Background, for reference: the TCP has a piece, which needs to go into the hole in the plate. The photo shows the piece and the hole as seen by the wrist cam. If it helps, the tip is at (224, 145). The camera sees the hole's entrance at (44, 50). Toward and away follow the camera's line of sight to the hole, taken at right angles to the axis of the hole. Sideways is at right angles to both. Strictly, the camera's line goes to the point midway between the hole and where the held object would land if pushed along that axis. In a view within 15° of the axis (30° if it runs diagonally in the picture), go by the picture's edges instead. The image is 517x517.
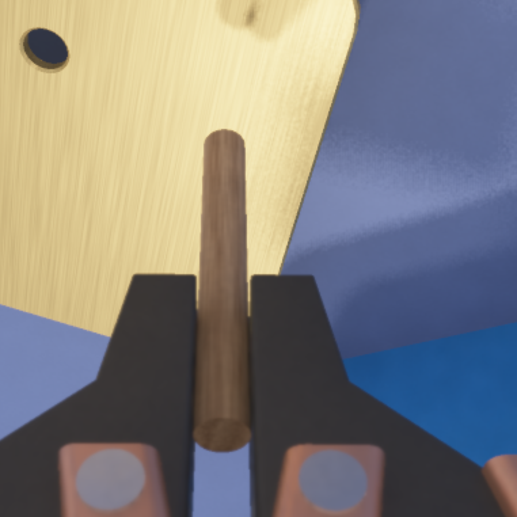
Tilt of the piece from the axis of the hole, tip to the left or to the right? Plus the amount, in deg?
11.5° left
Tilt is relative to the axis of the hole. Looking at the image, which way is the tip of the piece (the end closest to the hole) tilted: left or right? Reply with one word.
left
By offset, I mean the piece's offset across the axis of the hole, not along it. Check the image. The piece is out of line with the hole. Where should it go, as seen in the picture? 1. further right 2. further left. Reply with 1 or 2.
2
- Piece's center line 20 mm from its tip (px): (223, 275)
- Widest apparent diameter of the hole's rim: 48 px
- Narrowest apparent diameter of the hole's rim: 37 px
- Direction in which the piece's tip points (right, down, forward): [0.00, -0.61, 0.79]
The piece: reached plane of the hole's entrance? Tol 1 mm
No
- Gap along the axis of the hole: 14.5 mm
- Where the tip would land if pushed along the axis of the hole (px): (249, 77)
